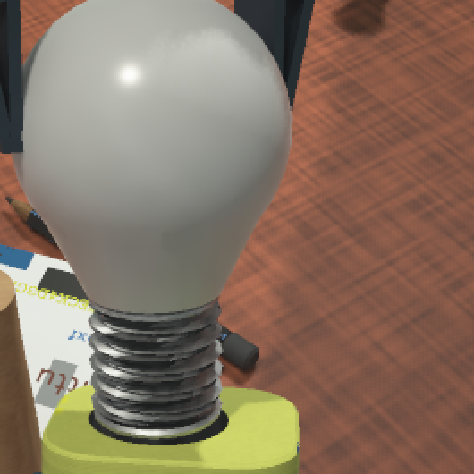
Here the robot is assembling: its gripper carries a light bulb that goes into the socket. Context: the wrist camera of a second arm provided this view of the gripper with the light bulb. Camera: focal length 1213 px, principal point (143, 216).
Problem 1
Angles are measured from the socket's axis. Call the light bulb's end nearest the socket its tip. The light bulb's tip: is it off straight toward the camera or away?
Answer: Away, by 5°.
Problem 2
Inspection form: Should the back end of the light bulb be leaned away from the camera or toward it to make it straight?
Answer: The back end should be leaned 5° away from the camera.
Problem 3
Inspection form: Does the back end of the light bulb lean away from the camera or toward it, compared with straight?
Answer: The back end leans 5° toward the camera.
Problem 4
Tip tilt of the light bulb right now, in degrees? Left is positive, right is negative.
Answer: -2°
